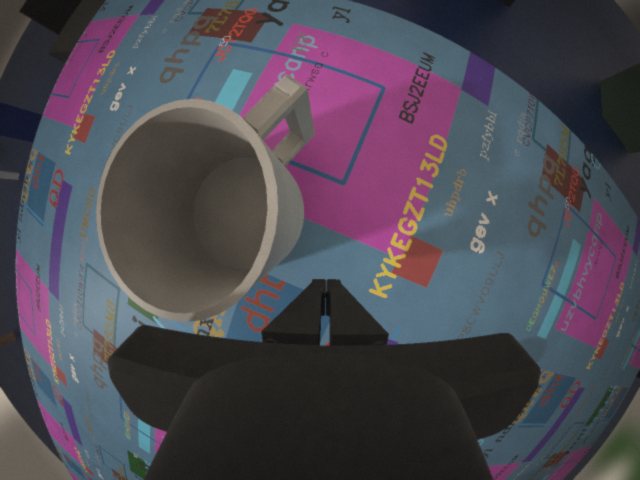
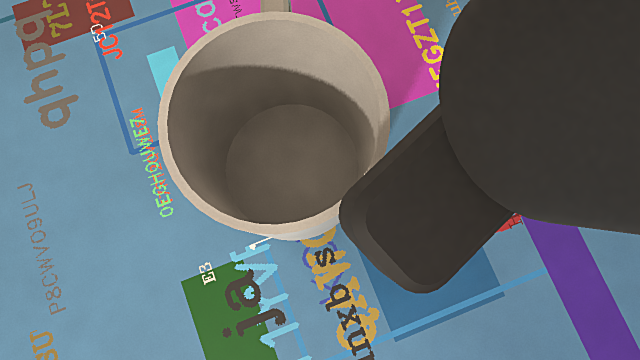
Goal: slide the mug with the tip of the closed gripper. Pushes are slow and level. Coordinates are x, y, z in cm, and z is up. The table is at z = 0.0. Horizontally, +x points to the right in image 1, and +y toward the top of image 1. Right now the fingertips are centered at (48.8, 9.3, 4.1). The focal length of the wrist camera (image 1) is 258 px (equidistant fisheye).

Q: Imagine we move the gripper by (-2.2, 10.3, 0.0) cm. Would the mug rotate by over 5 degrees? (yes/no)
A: yes
